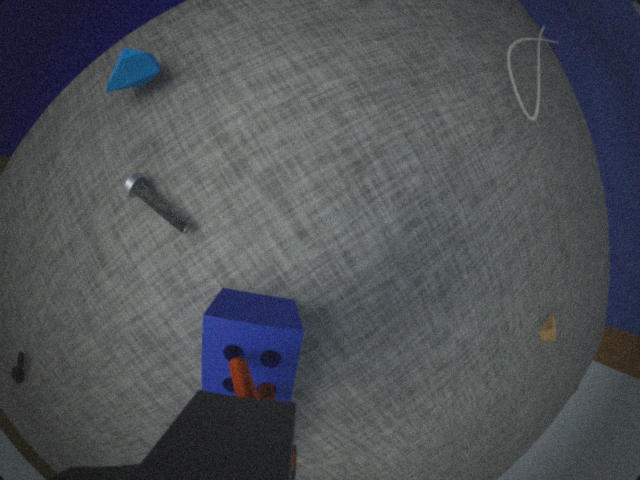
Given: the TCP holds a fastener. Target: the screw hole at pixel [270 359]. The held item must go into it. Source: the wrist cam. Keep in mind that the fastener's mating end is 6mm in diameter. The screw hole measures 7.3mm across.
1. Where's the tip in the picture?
(238, 364)
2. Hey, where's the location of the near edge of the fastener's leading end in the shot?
(238, 356)
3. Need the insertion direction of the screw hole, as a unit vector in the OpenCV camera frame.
[-0.19, -0.07, 0.98]
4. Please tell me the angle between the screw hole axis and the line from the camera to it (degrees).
32°
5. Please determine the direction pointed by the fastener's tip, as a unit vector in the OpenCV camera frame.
[-0.42, -0.09, 0.90]
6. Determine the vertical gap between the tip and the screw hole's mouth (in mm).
5.1 mm
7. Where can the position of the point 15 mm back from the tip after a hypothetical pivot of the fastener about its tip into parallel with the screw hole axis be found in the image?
(232, 393)
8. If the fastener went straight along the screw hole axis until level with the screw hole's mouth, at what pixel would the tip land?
(239, 356)
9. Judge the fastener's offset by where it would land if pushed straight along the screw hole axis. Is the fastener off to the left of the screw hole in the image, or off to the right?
It's off to the left.
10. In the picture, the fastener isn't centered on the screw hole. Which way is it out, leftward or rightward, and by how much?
Leftward, 10.4 mm
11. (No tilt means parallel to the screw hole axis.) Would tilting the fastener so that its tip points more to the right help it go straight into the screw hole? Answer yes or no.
yes
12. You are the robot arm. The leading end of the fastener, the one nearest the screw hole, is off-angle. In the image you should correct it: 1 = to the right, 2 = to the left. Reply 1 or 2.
1
